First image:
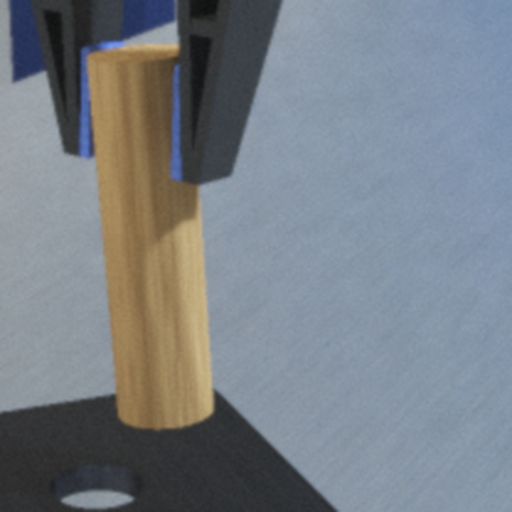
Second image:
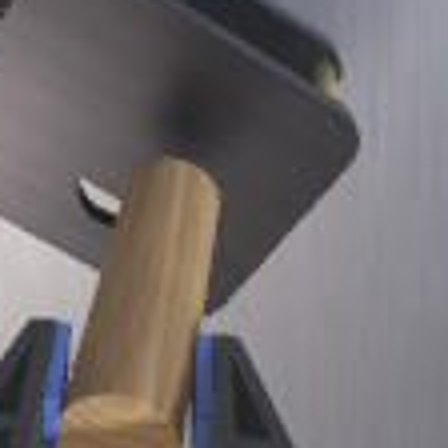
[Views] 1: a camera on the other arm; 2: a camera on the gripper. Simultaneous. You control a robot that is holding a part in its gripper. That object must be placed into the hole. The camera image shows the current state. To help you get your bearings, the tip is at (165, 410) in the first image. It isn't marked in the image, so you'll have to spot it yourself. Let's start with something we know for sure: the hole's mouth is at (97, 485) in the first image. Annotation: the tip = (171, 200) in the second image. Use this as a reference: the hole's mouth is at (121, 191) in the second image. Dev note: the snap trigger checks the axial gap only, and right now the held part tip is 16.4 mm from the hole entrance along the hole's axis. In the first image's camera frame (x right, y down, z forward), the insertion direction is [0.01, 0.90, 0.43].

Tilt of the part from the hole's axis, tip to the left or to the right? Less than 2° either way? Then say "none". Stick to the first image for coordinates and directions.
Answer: Right

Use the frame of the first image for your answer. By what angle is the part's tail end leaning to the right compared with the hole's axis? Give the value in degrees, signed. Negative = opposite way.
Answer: -3.7

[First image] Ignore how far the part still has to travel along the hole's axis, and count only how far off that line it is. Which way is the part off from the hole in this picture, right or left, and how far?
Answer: Right, 13.8 mm

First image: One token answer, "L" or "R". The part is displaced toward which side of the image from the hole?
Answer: R

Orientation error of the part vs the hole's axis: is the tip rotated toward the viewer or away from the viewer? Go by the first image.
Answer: Toward

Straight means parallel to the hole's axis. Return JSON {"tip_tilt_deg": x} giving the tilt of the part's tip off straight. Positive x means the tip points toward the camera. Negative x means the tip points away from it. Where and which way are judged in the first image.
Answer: {"tip_tilt_deg": 3.7}
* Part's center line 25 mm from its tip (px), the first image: (156, 288)
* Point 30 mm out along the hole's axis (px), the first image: (93, 347)
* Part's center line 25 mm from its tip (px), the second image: (155, 271)
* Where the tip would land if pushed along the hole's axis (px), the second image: (173, 159)
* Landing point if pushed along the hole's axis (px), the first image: (166, 485)
